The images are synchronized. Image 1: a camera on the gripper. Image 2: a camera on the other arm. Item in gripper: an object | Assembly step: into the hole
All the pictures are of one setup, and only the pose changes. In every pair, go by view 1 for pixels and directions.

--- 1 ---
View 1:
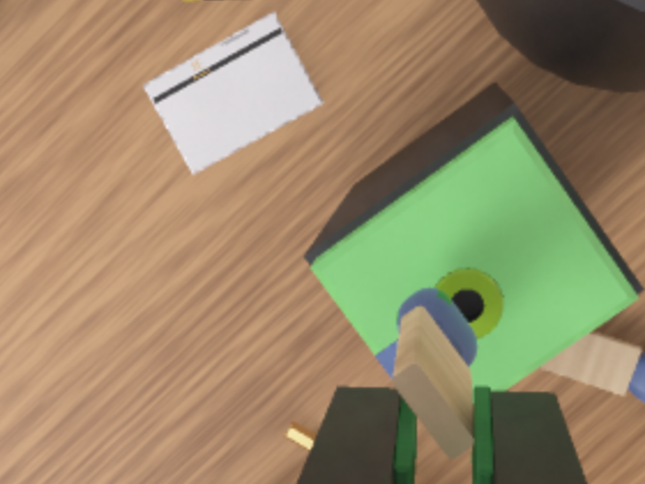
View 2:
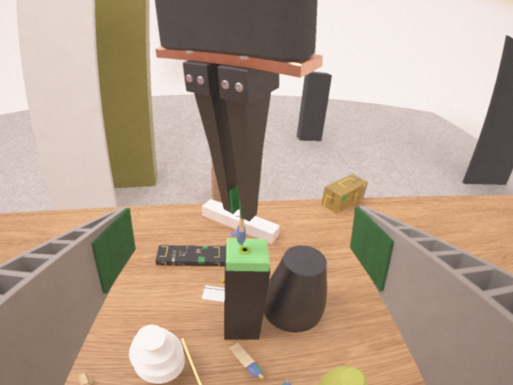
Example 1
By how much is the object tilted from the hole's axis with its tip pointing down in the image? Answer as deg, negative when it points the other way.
-3
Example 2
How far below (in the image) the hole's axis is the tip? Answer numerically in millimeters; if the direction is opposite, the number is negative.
0.3
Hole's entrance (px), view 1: (467, 305)
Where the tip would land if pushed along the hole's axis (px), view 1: (438, 308)

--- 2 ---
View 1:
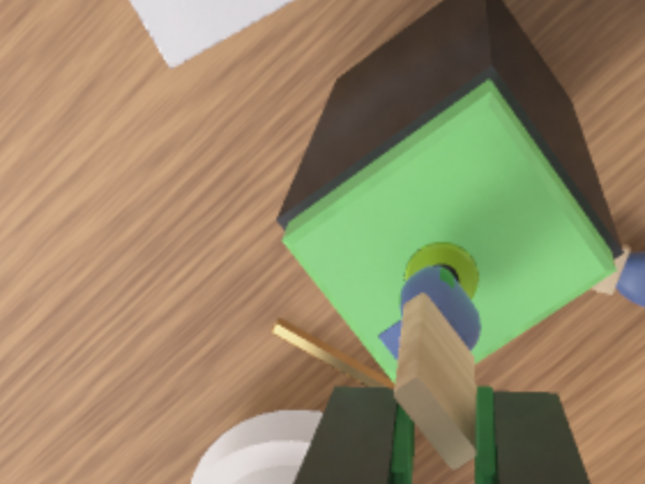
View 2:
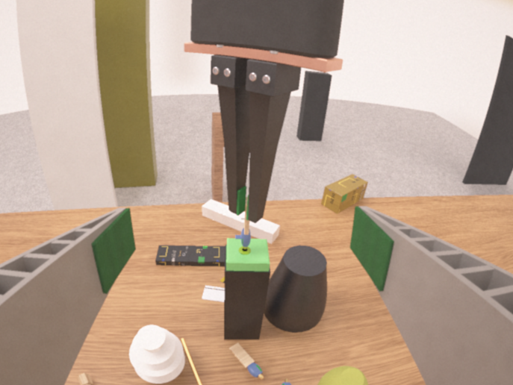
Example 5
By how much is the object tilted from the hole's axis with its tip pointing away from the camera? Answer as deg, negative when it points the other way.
0
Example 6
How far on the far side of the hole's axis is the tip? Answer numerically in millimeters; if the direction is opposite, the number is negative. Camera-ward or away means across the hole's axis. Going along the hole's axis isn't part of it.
0.0
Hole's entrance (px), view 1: (441, 280)
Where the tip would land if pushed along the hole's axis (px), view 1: (441, 280)

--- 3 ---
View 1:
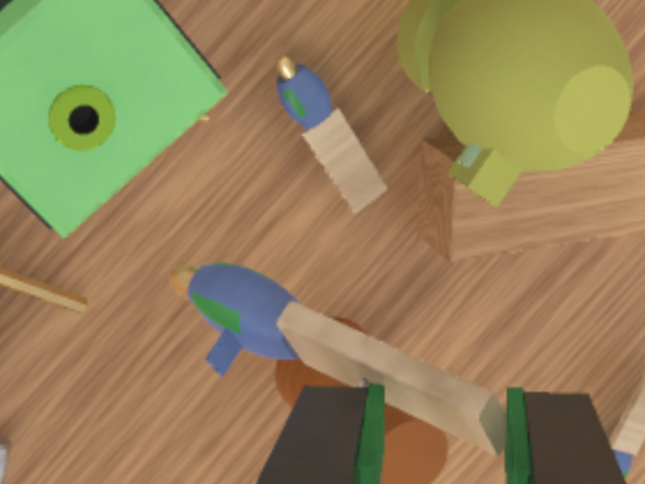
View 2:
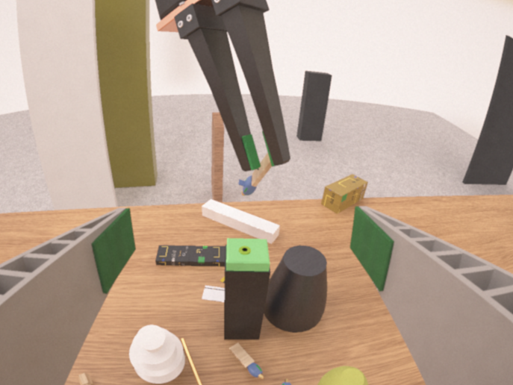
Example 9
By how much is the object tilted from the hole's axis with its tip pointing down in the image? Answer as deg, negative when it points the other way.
-7
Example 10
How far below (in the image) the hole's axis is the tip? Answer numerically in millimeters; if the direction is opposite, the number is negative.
2.6
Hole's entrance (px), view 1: (83, 120)
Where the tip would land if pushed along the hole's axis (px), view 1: (65, 140)
